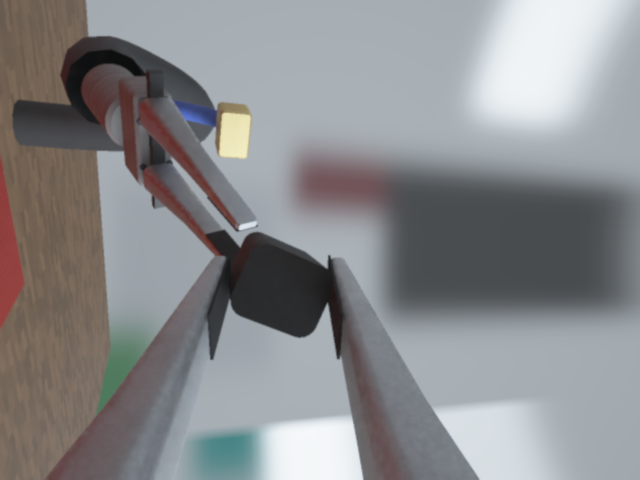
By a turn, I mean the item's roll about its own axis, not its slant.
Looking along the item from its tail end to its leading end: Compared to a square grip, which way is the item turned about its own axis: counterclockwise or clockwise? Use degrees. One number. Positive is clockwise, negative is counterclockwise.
23.8
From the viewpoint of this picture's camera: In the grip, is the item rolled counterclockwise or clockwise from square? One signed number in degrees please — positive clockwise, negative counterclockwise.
23.8
